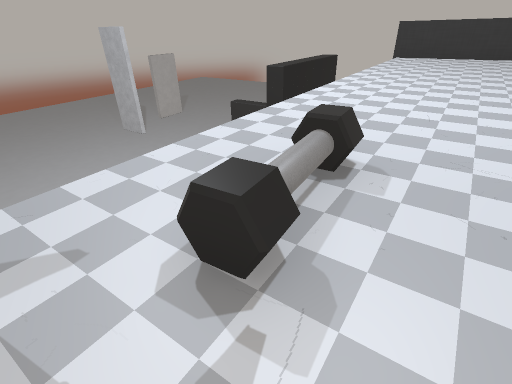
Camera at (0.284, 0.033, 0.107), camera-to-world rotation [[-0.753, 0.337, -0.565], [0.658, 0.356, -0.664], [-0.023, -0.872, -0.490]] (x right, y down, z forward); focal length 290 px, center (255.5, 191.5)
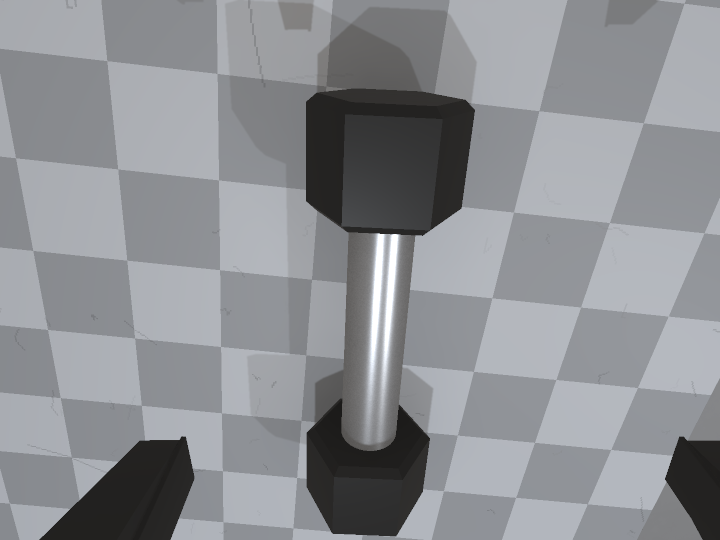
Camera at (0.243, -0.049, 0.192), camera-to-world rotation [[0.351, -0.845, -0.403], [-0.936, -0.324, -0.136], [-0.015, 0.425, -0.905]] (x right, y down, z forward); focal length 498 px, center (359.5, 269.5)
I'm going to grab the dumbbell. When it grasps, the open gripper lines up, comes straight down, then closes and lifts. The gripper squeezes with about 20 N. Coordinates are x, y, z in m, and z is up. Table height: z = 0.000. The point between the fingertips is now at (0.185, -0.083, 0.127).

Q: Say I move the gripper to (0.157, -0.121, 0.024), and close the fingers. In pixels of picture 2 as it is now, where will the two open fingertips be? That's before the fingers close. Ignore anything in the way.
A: (354, 333) and (566, 332)

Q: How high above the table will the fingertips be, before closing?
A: 0.024 m

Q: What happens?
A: A finger hits the dumbbell on the way in.
